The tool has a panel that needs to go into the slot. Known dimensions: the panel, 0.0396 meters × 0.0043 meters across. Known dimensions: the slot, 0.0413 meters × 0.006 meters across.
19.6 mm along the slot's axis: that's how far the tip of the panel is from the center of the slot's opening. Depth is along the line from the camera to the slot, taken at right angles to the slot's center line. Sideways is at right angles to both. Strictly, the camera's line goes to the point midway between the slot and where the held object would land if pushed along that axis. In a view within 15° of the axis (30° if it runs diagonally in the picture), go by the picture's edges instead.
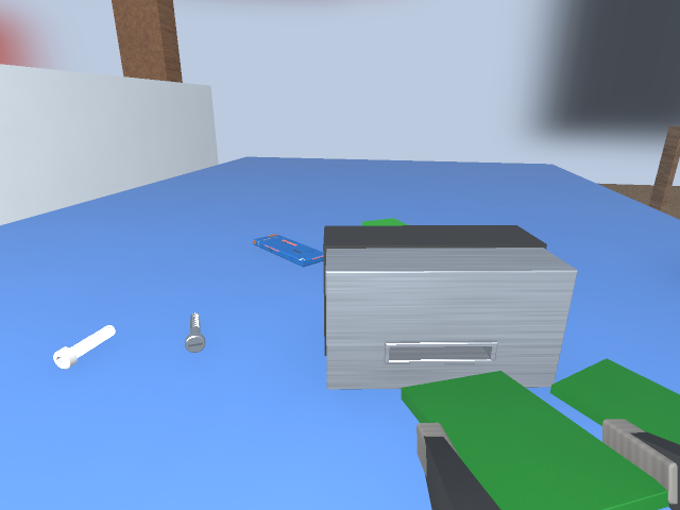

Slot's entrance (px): (441, 354)
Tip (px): (452, 384)
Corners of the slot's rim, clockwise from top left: (390, 347), (492, 347), (490, 359), (389, 360)
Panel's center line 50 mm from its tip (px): (560, 483)
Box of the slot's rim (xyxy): [389, 347, 492, 360]
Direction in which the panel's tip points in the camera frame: [-0.26, -0.17, 0.95]
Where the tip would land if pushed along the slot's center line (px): (438, 353)
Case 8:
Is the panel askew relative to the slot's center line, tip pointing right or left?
Left
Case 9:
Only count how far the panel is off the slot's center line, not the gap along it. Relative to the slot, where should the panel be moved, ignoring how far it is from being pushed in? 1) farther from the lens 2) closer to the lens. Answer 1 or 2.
1
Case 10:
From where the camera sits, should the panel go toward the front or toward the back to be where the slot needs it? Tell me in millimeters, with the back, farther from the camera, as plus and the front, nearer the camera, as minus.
+1 mm
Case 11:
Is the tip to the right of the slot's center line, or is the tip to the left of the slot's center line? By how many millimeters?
Left, 1 mm
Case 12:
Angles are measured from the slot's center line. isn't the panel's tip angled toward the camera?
no
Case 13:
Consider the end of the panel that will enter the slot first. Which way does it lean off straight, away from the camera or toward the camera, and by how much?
Away from the camera, 2.4°
